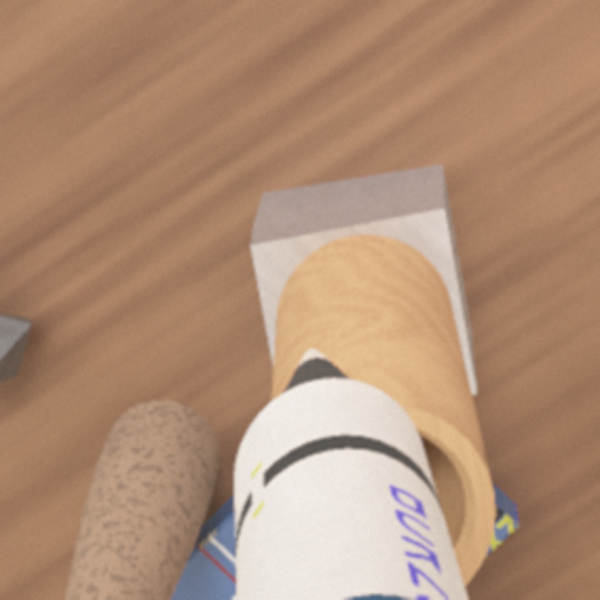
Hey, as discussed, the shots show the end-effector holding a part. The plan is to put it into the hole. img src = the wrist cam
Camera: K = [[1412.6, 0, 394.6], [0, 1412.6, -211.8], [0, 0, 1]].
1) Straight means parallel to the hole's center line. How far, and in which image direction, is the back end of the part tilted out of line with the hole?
4° to the right

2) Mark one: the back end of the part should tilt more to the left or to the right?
left

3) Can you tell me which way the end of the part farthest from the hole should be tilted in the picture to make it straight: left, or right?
Left

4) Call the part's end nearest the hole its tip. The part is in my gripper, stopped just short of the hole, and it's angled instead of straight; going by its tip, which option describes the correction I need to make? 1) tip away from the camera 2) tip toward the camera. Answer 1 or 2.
2

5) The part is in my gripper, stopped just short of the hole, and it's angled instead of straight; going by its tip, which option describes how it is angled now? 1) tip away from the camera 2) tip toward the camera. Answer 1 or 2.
1

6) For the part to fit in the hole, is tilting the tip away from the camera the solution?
No

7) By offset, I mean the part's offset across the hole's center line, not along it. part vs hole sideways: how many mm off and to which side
7.2 mm, left

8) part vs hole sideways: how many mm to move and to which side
7.2 mm, right

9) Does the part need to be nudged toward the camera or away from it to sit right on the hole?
Away from it
